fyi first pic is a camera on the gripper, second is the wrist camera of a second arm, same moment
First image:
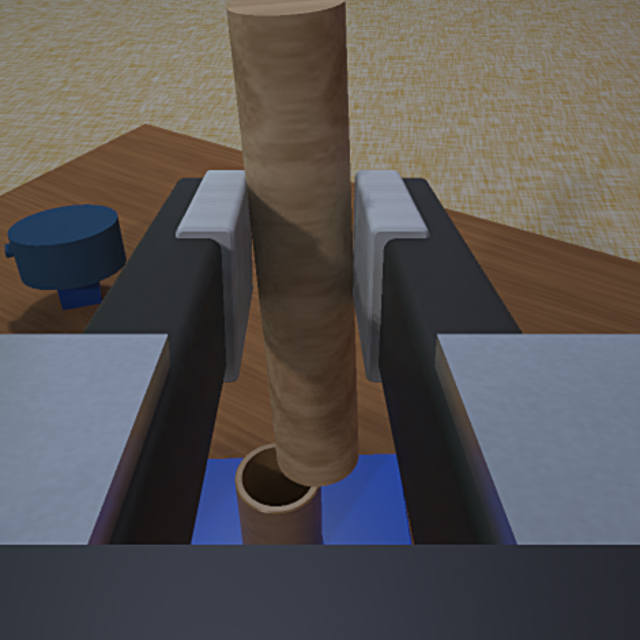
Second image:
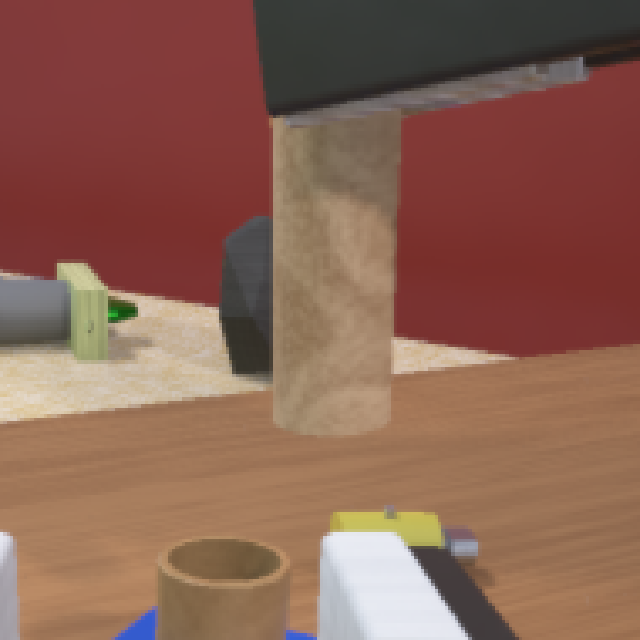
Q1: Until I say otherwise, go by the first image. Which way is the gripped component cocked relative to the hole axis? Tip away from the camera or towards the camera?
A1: towards
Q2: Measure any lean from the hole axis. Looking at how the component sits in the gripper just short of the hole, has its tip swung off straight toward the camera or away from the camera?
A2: Its tip has swung 3.4° toward the camera.
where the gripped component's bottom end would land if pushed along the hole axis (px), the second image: (319, 553)
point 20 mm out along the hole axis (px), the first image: (274, 422)
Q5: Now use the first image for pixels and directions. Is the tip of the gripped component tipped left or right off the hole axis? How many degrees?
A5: 1.8° right
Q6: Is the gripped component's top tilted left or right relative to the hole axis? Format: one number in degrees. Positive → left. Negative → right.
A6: 1.8
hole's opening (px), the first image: (277, 475)
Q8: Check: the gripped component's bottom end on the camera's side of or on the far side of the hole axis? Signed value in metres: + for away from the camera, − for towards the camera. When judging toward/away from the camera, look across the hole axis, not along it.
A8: -0.0135
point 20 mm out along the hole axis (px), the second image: (230, 443)
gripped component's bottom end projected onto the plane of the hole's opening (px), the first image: (319, 517)
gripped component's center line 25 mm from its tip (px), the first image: (311, 369)
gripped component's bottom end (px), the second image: (331, 418)
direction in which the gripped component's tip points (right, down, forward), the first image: [0.06, 0.86, 0.50]
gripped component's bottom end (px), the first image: (317, 453)
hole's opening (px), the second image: (224, 559)
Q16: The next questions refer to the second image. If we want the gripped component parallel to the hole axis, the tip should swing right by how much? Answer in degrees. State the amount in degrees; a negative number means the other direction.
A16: -3.8
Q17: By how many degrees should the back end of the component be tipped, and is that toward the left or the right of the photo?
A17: 3.8°, toward the right.
